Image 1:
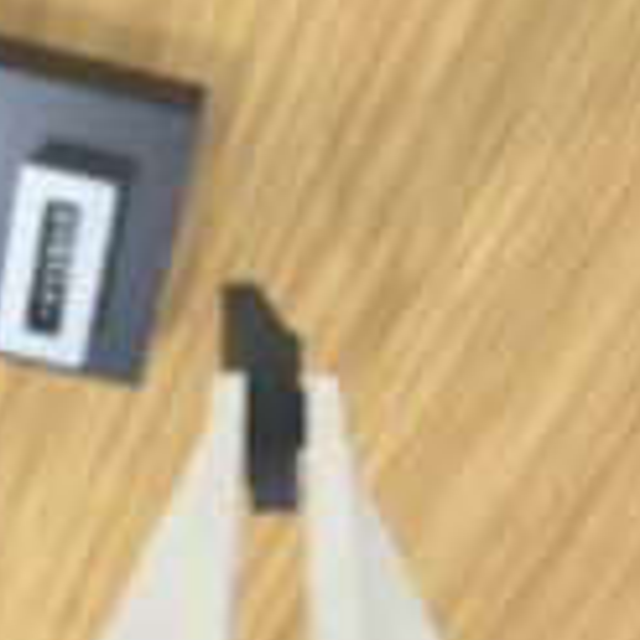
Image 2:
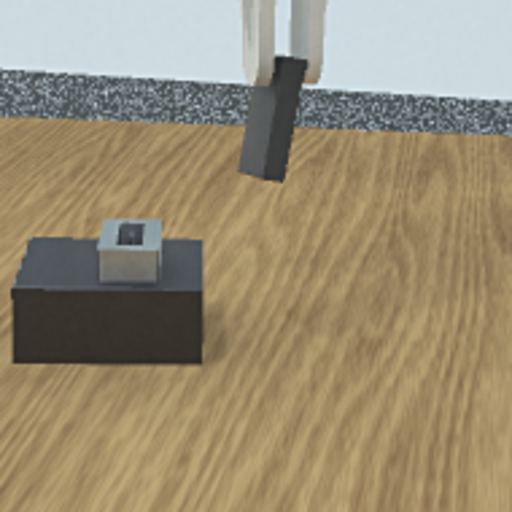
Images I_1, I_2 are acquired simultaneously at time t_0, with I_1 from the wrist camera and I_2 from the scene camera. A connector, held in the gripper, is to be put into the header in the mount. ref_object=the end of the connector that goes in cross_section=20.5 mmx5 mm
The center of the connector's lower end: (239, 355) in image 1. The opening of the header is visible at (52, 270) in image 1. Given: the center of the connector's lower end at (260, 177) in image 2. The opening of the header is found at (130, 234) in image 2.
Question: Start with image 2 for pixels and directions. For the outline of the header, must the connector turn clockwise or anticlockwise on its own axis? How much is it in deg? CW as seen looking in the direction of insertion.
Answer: 13 deg clockwise
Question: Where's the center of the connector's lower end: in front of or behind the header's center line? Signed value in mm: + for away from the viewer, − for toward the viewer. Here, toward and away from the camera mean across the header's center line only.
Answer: 0
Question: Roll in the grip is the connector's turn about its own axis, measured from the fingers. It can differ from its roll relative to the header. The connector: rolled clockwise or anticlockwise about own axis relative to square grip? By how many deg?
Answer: 1 deg anticlockwise
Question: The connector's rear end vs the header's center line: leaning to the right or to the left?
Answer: right
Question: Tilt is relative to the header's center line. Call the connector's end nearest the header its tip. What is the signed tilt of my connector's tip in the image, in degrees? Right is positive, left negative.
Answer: -9°
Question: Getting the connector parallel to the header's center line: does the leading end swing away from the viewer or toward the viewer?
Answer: away
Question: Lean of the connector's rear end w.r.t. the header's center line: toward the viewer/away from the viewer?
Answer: away
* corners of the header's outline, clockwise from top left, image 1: (44, 196), (84, 205), (59, 339), (21, 331)
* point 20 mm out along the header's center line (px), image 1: (25, 330)
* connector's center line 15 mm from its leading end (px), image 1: (259, 395)
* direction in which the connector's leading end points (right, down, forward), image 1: [-0.17, -0.35, 0.92]
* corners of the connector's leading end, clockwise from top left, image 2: (236, 171), (258, 175), (284, 183), (261, 179)
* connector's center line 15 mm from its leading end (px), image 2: (273, 106)
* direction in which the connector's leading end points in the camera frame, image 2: [-0.17, 0.97, 0.15]
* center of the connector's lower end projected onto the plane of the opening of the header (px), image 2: (259, 235)
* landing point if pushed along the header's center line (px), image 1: (242, 316)
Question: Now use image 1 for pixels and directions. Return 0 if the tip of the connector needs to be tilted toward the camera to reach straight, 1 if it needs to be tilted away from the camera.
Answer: 0
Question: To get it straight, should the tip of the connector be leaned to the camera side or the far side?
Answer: Lean it 10° to the camera side.
